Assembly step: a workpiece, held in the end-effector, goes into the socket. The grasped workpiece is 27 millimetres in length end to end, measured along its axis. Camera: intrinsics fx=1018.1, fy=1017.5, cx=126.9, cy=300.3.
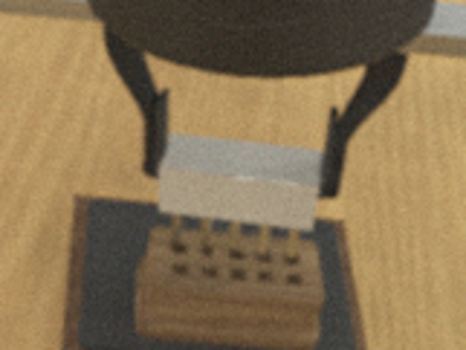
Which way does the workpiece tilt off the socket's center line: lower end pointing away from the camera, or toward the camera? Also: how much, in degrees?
toward, 3.6°
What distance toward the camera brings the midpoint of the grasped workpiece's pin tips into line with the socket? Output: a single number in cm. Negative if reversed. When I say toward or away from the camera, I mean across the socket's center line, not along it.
0.39
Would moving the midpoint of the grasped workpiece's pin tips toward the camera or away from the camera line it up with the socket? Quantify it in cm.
toward, 0.39 cm
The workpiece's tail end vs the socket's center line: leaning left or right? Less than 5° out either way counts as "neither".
left
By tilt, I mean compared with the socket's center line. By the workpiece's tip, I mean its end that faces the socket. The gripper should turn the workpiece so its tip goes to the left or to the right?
So the tip goes to the left.
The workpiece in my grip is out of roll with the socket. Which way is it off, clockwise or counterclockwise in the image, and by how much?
Clockwise, by 11.1°.
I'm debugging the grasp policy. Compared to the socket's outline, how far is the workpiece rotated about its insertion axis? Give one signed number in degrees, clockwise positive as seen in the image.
11.1°
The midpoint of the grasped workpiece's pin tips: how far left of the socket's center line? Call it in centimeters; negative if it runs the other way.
0.20
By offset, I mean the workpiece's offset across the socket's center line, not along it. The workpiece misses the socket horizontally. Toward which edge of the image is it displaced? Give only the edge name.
left
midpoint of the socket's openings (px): [236, 263]
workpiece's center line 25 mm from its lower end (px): [242, 163]
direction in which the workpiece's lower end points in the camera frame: [0.00, 0.75, 0.66]
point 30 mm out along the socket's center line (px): [257, 181]
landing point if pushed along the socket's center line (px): [231, 252]
